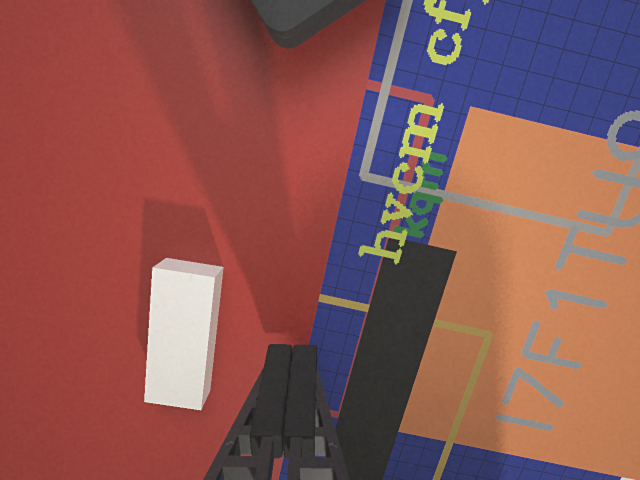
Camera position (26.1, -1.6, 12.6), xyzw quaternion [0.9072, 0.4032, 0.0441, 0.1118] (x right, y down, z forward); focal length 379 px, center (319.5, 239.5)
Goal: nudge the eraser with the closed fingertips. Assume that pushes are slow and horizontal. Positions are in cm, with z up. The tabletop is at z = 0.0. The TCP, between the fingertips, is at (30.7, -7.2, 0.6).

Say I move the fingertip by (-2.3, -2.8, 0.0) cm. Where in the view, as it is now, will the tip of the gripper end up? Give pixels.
(191, 357)

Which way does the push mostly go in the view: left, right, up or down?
left

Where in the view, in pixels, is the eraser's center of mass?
(183, 334)

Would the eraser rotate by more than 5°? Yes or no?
Yes
